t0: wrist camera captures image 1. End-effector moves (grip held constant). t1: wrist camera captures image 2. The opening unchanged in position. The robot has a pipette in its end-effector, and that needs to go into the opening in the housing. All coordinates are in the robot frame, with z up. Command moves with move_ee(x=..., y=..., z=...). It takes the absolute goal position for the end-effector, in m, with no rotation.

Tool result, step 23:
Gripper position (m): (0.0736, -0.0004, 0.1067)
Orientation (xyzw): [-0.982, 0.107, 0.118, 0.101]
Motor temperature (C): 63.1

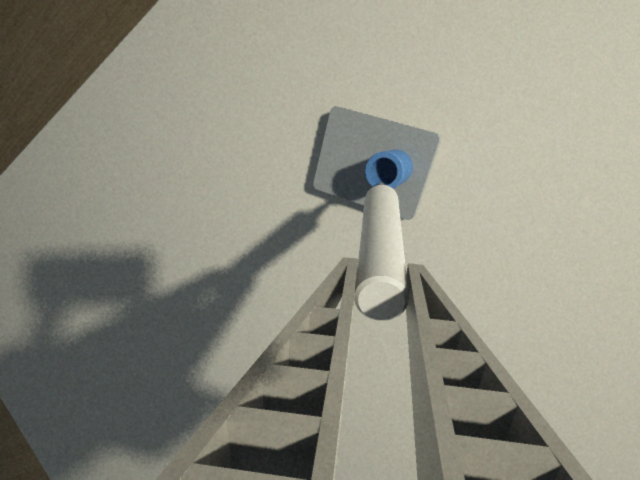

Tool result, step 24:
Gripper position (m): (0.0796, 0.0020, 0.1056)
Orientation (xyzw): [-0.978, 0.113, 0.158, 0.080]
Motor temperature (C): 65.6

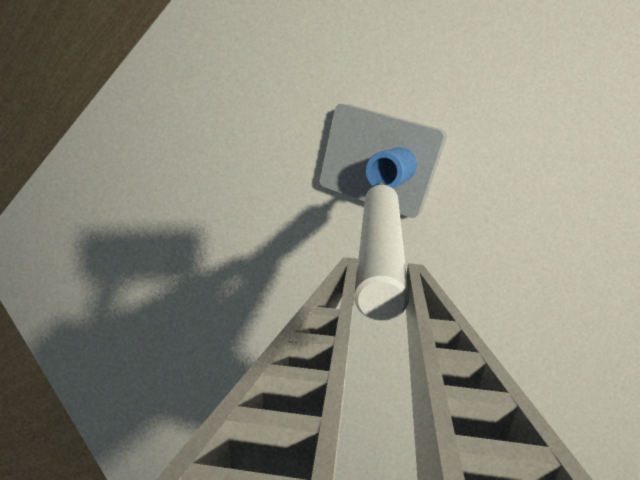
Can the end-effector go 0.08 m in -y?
move_ee(x=0.0796, y=-0.0780, z=0.1056)
